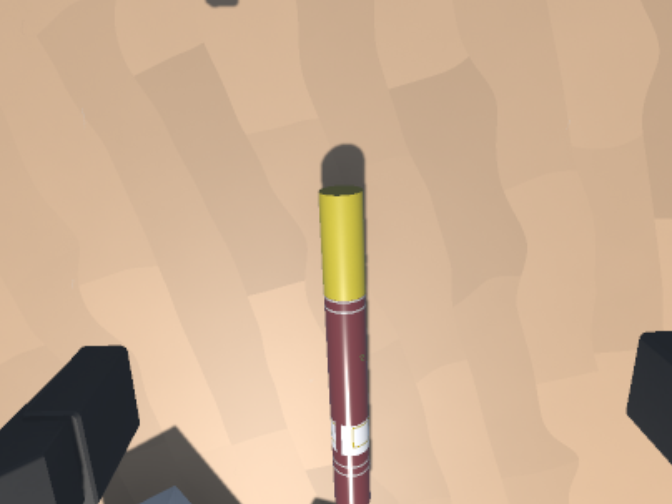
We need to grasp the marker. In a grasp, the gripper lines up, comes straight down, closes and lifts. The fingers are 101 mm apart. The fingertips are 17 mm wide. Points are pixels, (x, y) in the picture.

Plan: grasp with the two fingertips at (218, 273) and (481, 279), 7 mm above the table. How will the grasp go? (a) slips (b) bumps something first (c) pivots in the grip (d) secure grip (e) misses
d
